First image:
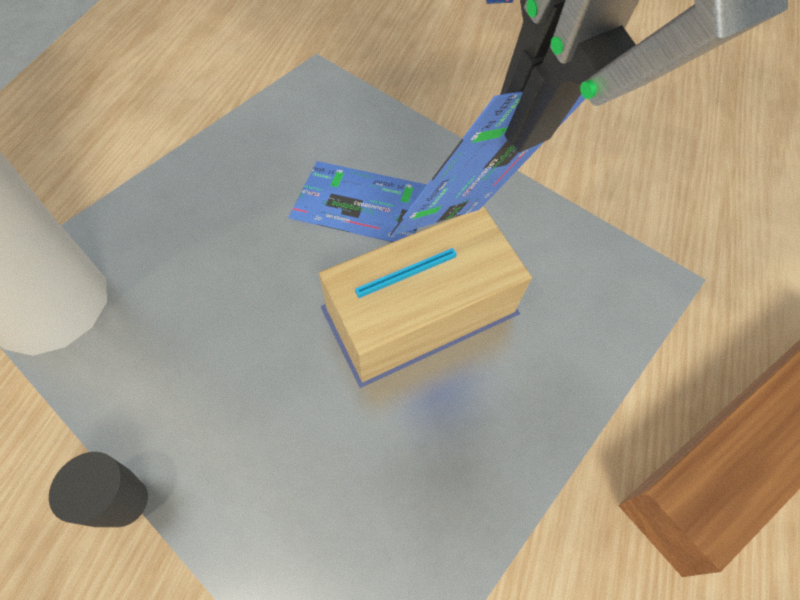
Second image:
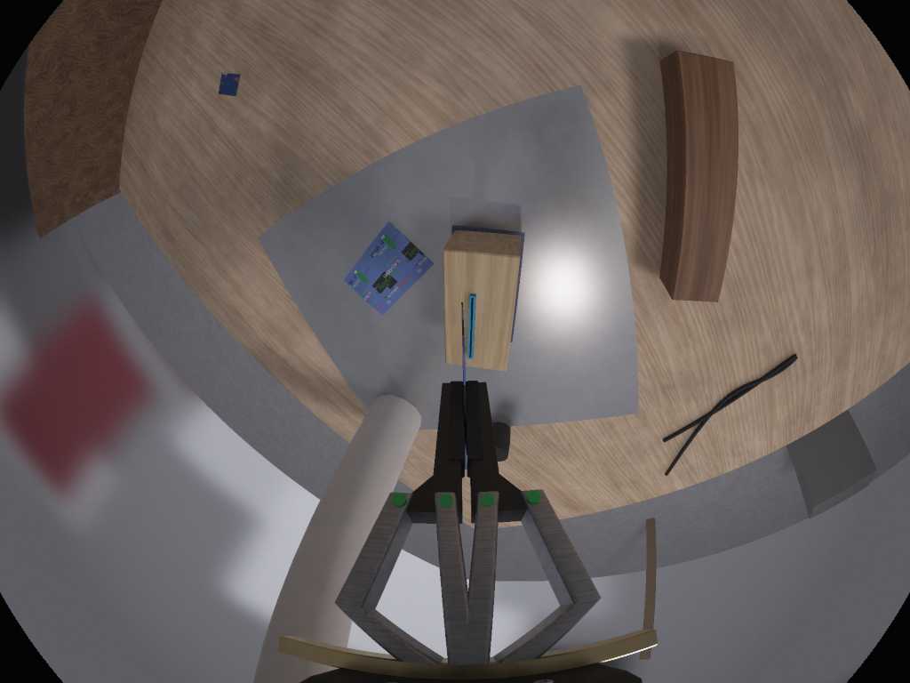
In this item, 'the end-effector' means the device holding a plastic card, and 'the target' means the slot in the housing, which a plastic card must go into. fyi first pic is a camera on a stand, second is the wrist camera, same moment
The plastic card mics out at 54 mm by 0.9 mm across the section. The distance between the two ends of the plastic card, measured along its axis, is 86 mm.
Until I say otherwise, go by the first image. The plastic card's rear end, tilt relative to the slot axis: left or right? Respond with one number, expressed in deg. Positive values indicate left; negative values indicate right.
-21.5
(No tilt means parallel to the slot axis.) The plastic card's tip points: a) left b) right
a
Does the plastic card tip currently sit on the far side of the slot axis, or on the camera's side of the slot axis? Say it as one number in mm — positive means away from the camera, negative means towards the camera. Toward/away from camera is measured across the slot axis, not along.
+8
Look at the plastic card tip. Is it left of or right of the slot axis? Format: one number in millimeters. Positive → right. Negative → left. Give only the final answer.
+12
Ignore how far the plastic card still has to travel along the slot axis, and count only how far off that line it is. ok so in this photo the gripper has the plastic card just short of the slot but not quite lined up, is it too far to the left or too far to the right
too far to the right
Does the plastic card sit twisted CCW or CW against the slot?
It sits twisted 3.5° CCW.
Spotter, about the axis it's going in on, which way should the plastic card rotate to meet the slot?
Clockwise
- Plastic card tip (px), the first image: (436, 221)
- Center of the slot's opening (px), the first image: (406, 270)
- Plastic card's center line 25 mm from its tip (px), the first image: (463, 191)
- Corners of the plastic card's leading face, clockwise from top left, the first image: (392, 233), (475, 209), (476, 210), (393, 235)
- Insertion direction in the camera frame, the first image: [-0.03, 0.44, 0.90]
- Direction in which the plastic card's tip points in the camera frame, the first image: [-0.39, 0.40, 0.83]
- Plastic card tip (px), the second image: (463, 344)
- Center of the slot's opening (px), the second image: (471, 329)
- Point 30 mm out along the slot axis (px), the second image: (464, 355)
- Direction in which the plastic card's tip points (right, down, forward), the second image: [0.01, -0.32, 0.95]
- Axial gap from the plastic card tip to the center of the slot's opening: 36 mm
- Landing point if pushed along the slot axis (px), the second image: (471, 314)
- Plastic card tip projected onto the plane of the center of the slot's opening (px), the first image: (430, 260)
